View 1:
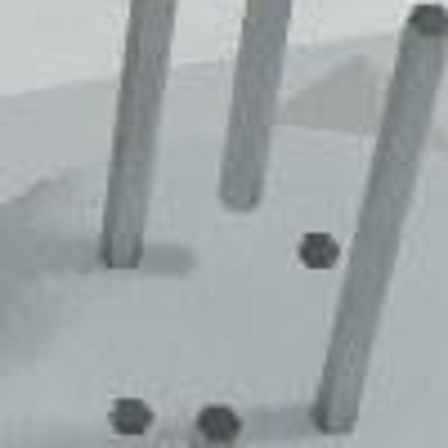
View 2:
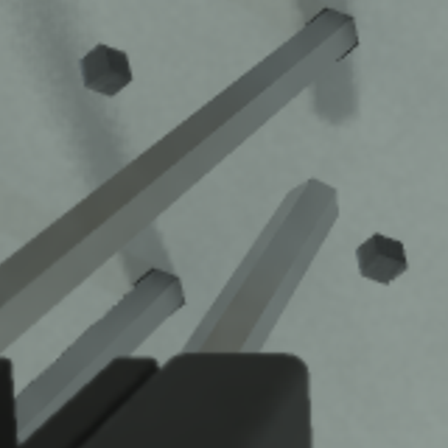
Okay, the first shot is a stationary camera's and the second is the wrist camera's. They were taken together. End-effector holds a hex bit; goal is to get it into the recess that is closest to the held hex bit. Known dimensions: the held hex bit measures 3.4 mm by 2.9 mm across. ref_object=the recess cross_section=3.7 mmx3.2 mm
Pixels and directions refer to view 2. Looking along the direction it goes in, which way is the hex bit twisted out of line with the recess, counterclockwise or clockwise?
It's twisted 9.0° clockwise out of line.

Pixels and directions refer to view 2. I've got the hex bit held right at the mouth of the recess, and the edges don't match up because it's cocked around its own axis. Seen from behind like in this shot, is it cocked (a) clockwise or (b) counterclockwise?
a

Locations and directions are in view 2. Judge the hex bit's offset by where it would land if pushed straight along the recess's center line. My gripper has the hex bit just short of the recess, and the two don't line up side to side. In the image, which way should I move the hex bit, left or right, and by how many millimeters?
Right, 1.4 mm

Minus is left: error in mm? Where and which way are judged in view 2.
-1.4 mm

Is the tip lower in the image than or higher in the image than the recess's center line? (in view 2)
higher
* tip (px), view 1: (239, 199)
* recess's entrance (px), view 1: (318, 250)
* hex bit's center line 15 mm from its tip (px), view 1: (257, 76)
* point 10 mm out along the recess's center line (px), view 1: (333, 185)
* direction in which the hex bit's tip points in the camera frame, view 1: [0.11, 0.61, 0.79]
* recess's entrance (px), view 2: (381, 259)
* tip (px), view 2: (314, 202)
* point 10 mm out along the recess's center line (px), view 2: (335, 318)
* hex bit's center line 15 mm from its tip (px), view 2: (258, 291)
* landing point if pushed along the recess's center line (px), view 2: (355, 159)
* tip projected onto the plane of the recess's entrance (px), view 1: (228, 254)
